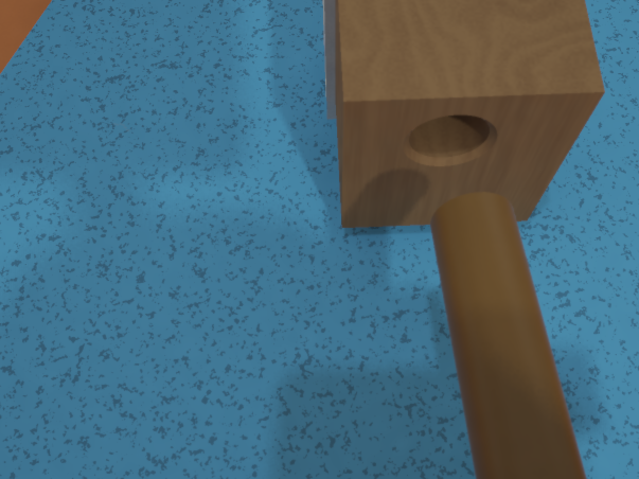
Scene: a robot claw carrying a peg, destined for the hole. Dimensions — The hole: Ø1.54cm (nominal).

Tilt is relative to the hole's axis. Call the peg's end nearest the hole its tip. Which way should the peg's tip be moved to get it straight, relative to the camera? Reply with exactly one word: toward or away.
toward

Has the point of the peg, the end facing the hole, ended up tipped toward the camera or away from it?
Away from it

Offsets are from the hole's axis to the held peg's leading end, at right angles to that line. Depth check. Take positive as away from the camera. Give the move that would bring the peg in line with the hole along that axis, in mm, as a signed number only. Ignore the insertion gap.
+12

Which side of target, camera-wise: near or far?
Near.

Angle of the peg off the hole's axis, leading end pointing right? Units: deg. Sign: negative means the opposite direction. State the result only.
-4

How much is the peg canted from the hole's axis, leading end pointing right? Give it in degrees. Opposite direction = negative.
-4
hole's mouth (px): (449, 142)
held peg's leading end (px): (471, 219)
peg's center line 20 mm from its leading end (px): (495, 326)
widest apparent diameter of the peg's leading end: 84 px
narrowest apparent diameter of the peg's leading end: 49 px
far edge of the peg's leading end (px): (474, 242)
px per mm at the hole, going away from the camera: 2.8
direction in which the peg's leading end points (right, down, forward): [-0.06, -0.83, 0.55]
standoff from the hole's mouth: 22 mm
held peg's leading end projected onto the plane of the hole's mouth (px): (457, 103)
